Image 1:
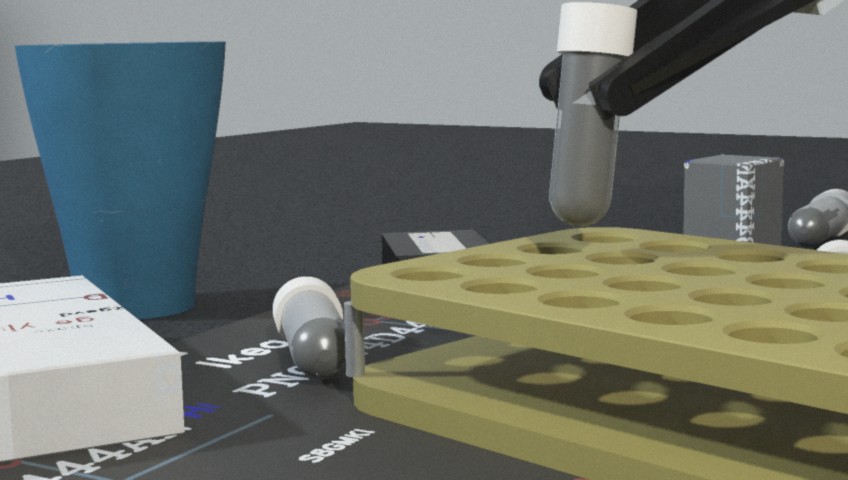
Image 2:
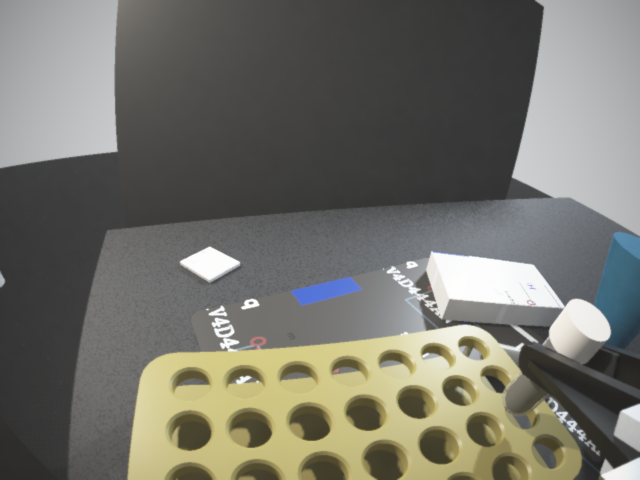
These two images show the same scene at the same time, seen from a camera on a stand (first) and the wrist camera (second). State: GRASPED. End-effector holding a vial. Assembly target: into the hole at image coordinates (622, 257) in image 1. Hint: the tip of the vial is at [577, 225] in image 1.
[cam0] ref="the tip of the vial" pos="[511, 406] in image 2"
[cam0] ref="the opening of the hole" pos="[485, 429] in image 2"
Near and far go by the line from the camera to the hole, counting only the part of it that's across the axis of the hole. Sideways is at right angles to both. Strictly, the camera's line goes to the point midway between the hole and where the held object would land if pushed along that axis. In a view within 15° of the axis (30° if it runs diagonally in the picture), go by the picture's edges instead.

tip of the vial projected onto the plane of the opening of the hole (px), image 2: [503, 416]

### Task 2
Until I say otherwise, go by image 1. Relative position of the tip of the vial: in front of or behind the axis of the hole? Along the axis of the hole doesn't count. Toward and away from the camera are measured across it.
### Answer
behind

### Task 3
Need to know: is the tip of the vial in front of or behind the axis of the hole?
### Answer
behind
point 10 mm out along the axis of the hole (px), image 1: [622, 221]

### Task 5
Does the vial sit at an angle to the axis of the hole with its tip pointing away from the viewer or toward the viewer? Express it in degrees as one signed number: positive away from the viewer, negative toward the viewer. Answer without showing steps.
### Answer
-6
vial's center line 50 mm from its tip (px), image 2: [574, 338]
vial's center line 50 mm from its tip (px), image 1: [595, 46]
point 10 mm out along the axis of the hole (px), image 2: [495, 416]
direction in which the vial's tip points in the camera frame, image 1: [-0.09, 0.99, 0.07]
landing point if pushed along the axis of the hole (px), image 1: [577, 253]

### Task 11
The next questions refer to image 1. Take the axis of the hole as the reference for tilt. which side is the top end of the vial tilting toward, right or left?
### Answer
right

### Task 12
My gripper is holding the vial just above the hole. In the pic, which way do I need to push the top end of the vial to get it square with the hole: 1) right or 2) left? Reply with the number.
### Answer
2
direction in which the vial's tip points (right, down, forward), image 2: [-0.13, 0.80, 0.58]

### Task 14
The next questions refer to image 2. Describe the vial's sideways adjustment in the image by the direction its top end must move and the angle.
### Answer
Left, 7°
